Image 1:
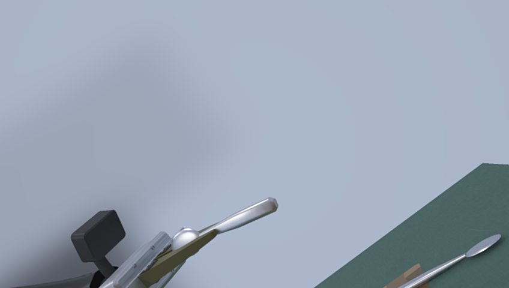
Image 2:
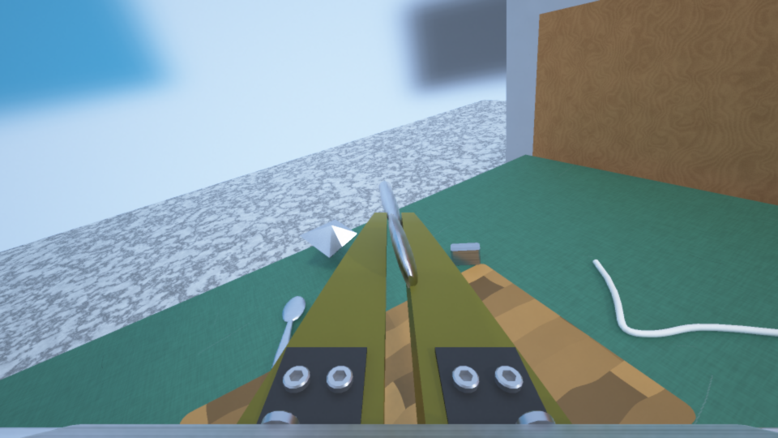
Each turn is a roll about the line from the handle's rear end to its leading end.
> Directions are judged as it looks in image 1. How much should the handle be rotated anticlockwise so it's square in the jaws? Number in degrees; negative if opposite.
+18.4

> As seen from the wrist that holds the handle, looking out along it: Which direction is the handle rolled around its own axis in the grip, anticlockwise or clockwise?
anticlockwise

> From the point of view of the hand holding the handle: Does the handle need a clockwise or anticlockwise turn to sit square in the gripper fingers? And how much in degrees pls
18.4° clockwise

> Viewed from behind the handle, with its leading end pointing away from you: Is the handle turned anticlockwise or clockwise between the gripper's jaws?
anticlockwise
